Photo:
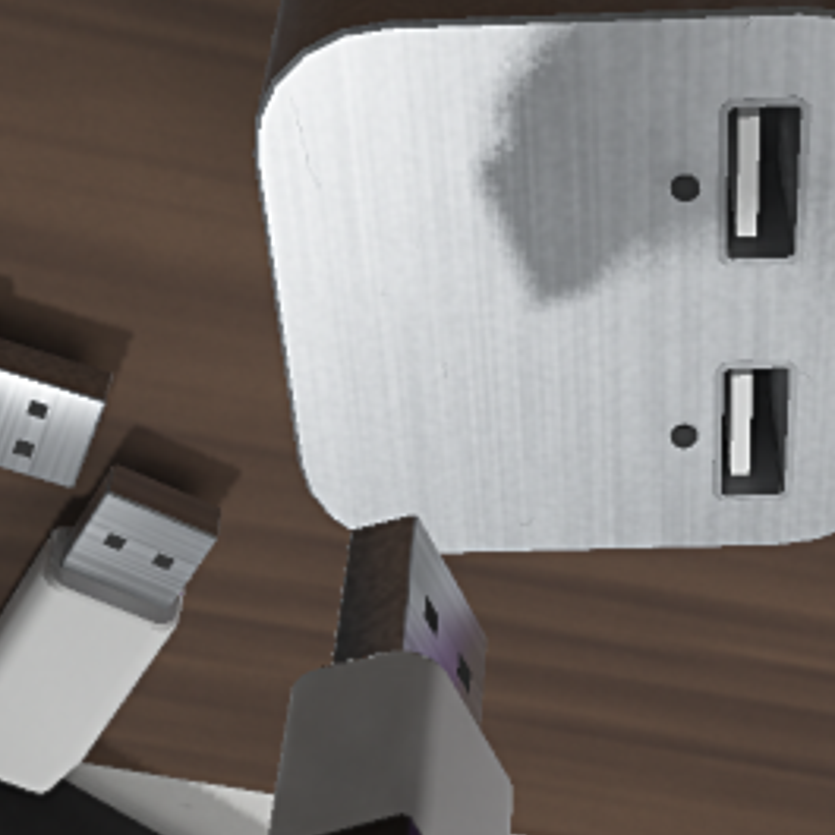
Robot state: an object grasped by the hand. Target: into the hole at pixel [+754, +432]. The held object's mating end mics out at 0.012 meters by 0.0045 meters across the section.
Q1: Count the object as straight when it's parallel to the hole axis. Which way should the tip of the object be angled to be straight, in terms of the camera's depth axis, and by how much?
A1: Away from the camera, 2°
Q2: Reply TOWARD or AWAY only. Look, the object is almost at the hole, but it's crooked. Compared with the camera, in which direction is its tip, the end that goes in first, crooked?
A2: TOWARD
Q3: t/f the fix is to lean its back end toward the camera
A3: true
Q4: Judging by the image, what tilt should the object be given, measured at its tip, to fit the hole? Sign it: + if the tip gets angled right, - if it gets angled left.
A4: -2°
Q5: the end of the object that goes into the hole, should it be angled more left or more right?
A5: left
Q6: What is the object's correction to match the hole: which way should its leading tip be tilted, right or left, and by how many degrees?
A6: Left, 2 degrees
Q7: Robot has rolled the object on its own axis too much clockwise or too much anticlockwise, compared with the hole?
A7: anticlockwise
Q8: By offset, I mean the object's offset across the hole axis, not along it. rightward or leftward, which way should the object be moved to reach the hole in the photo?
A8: rightward
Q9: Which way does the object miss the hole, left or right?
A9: left
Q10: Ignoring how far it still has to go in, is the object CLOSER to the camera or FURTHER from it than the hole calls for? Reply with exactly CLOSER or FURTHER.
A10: CLOSER
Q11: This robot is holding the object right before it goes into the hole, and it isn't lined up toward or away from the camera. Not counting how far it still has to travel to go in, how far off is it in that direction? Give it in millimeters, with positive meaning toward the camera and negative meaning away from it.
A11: +8 mm
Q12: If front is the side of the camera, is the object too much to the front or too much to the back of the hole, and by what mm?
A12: Too much to the front, 8 mm.
